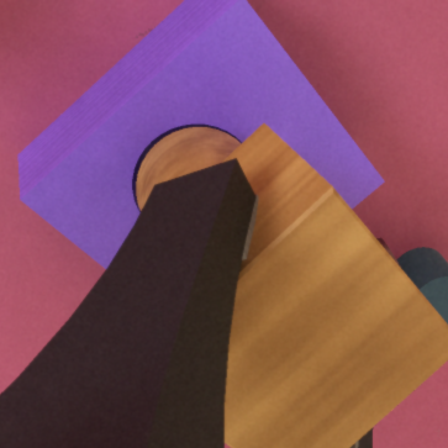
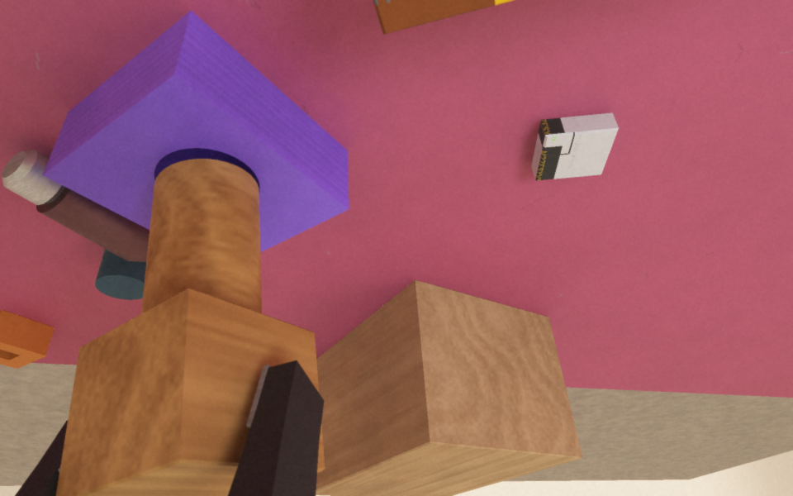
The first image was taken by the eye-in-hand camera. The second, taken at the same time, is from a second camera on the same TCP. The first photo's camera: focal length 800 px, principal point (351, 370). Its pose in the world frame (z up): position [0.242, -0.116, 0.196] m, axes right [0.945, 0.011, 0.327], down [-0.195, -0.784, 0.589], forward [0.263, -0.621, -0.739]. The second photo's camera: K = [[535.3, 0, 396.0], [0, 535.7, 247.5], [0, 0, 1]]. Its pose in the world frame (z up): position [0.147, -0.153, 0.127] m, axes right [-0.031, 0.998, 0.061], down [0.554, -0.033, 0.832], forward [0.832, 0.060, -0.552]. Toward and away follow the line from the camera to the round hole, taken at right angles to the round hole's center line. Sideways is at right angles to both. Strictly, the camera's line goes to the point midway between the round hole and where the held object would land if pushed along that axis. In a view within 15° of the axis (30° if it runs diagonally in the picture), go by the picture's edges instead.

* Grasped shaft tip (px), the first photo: (199, 189)
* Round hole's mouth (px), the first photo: (196, 185)
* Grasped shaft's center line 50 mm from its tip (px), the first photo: (261, 282)
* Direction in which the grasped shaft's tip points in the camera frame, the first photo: [-0.37, -0.51, 0.78]
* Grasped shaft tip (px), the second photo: (208, 191)
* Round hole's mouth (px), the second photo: (208, 183)
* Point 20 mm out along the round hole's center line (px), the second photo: (198, 241)
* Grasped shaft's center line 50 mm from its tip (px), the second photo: (202, 361)
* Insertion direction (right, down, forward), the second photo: [-0.06, -0.83, 0.55]
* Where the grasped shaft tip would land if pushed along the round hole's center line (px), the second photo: (209, 183)
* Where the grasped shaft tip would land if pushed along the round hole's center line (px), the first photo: (196, 184)

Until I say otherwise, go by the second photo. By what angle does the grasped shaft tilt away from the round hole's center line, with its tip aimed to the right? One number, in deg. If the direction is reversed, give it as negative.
-6

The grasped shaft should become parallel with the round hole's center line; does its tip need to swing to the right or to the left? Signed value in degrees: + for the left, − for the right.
-6

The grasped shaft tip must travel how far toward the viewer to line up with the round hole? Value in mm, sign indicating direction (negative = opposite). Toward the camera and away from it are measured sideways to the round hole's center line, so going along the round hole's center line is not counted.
0.0

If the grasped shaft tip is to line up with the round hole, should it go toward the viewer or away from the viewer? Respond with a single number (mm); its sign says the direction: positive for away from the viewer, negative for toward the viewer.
0.0

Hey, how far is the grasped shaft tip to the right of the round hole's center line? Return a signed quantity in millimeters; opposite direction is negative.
0.3
